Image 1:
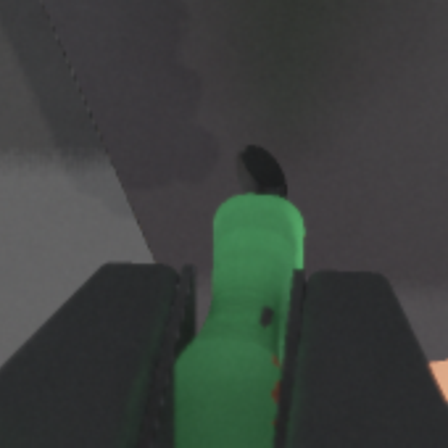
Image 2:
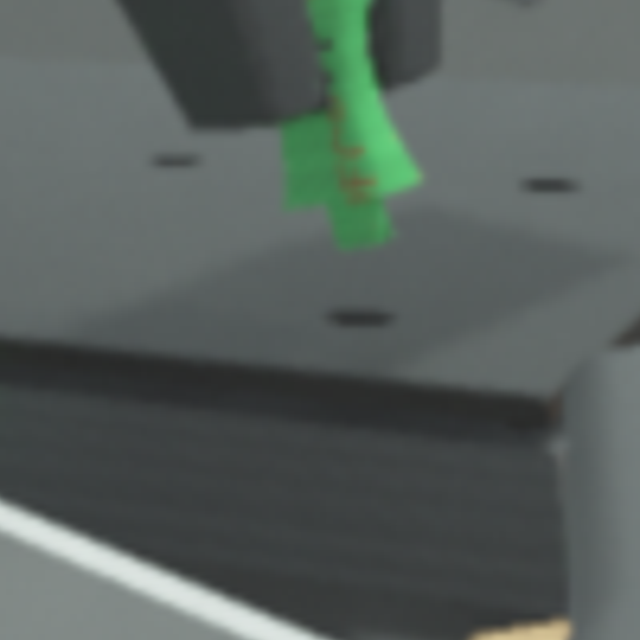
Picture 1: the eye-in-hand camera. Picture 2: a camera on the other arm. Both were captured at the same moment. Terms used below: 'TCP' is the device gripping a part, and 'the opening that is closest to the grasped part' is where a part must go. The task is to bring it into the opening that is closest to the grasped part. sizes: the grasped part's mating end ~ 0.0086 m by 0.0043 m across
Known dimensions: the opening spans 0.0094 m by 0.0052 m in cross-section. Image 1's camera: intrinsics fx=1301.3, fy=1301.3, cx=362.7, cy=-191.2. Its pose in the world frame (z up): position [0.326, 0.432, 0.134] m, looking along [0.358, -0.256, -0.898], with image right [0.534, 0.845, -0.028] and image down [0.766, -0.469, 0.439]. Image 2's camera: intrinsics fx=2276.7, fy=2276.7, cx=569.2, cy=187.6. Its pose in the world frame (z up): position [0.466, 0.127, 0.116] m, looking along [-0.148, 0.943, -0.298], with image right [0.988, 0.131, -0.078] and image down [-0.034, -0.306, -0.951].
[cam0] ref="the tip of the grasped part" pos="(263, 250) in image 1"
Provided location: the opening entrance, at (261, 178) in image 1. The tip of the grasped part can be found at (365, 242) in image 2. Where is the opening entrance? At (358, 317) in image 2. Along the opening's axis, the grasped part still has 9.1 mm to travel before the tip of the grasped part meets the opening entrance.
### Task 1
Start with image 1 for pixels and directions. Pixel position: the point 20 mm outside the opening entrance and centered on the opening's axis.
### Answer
(240, 324)
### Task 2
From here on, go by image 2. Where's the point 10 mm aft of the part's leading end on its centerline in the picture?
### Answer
(341, 159)
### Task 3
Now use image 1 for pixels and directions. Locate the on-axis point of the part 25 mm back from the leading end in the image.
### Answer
(233, 412)
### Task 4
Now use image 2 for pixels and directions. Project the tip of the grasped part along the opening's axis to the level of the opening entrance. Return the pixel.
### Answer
(373, 316)
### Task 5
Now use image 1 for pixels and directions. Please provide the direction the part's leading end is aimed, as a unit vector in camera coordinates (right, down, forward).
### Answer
[0.03, -0.21, 0.98]
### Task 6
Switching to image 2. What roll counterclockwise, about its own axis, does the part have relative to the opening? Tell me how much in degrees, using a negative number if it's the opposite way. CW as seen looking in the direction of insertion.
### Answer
-16
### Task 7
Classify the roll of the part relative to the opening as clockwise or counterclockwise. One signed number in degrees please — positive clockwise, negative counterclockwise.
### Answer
16
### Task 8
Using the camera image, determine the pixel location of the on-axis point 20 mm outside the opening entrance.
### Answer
(339, 152)
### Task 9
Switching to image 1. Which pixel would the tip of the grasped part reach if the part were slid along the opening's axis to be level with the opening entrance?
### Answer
(271, 188)
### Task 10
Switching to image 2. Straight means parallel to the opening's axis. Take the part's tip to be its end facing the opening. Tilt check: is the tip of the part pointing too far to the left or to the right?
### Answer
right
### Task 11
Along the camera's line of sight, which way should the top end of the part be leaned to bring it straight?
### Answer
Toward the camera
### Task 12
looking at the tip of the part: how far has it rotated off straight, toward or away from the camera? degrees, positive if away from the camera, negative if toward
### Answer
-10°
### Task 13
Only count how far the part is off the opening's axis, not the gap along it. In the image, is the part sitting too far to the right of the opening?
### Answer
Yes
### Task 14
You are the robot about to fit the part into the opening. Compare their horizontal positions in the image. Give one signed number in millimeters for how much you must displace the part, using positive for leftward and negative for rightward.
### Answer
+2 mm
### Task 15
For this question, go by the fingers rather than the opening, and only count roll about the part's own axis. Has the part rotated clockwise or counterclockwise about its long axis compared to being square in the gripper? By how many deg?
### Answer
0°
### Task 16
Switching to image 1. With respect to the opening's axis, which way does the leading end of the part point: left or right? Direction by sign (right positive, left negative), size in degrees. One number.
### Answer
2
